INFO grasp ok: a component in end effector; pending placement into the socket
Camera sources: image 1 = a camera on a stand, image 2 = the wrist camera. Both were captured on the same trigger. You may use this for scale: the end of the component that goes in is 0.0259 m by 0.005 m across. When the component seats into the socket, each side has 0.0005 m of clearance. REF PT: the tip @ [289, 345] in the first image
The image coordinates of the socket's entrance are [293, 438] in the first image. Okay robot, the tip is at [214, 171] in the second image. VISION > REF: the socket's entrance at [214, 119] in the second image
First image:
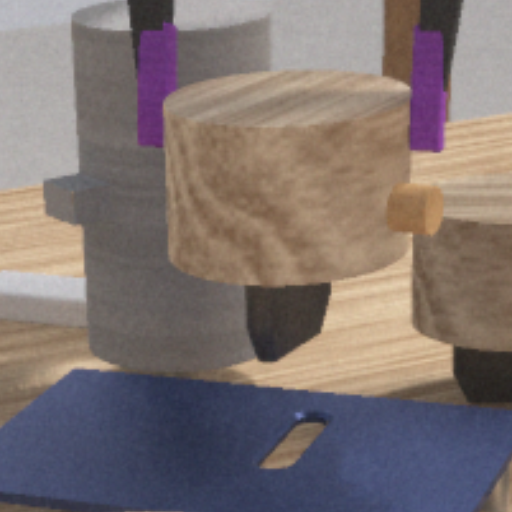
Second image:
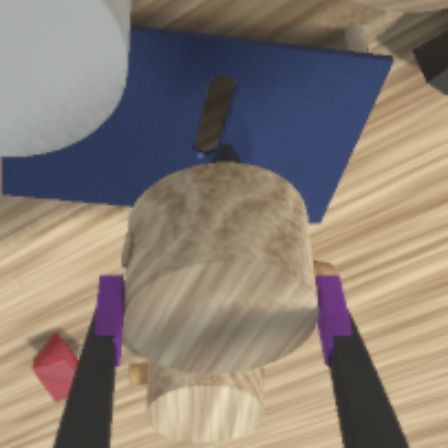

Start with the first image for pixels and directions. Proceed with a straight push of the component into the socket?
Not yet. Twist the component 9 deg anticlockwise, as seen from its tail end. Then slide it straight in.
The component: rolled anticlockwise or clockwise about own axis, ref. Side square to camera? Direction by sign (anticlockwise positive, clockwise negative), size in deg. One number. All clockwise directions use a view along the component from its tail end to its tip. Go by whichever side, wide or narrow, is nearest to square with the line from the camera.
-27
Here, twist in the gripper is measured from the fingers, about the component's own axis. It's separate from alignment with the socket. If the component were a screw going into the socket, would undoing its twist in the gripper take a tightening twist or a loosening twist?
It would take a loosening twist of 17 degrees.
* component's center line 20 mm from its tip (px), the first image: [288, 229]
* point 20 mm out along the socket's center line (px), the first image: [292, 327]
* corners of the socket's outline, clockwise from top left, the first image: [300, 411], [332, 414], [285, 467], [251, 464]
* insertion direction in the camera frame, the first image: [0.03, 0.88, 0.48]
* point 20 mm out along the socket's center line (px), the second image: [216, 180]
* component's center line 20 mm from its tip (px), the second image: [217, 239]
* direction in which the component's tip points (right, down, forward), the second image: [0.00, -0.78, 0.63]
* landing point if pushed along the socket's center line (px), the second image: [212, 120]
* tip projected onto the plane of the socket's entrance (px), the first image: [290, 439]
